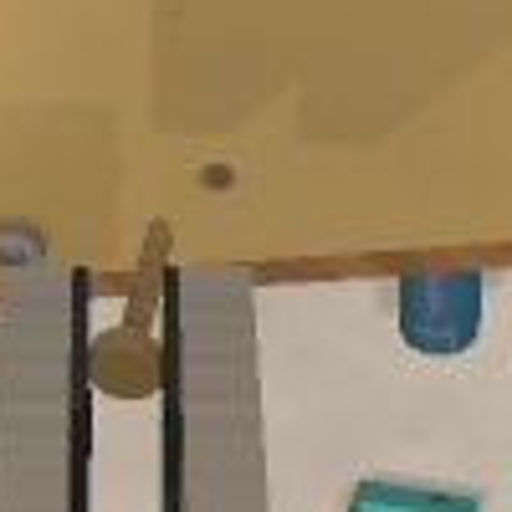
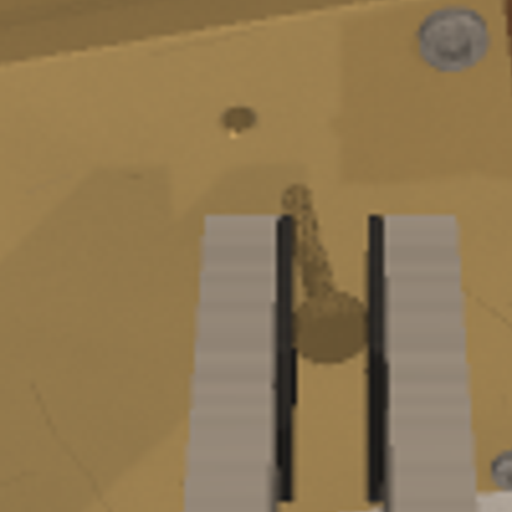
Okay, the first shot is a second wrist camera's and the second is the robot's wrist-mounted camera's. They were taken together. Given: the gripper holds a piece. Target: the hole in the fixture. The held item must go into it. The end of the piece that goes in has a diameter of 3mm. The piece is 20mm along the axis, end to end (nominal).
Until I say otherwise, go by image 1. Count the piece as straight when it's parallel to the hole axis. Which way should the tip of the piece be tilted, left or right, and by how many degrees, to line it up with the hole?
Left, 8 degrees
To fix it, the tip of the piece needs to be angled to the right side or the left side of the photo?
It needs to be angled to the left side.
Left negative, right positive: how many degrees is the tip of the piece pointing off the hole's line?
8°
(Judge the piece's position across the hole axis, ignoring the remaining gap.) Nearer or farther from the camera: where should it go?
farther
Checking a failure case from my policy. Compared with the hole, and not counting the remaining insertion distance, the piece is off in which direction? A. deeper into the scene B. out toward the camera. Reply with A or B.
B
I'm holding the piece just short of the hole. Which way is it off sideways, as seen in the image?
Left.
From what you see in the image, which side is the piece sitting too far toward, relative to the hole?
The left
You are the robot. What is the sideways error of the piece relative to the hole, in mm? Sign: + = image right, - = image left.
-5.3 mm
